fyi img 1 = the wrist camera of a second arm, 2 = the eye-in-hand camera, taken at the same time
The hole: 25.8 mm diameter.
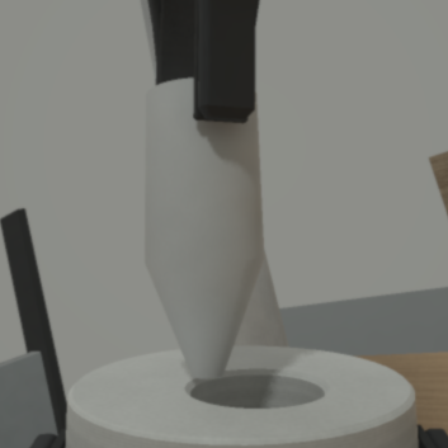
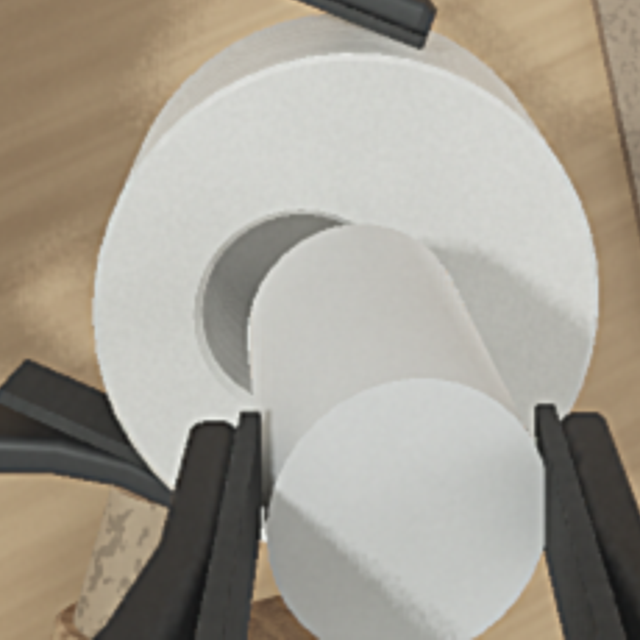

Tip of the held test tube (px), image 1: (207, 375)
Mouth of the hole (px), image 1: (257, 386)
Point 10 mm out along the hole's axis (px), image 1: (256, 332)
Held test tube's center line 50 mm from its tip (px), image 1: (202, 129)
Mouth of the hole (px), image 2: (299, 312)
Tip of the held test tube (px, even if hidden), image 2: (333, 253)
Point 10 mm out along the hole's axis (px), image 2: (299, 348)
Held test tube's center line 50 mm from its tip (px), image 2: (396, 471)
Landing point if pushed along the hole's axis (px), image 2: (332, 248)
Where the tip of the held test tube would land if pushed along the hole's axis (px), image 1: (207, 385)

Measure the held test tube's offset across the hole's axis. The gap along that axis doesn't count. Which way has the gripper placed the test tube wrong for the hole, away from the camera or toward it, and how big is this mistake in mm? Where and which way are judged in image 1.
Away from the camera, 1.1 mm.

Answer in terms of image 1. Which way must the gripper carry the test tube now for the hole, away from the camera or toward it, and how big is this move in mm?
Toward the camera, 1.1 mm.

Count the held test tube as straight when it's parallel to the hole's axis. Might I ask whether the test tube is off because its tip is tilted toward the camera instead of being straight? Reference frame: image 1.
Yes

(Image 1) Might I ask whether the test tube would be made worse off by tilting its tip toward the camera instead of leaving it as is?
Yes
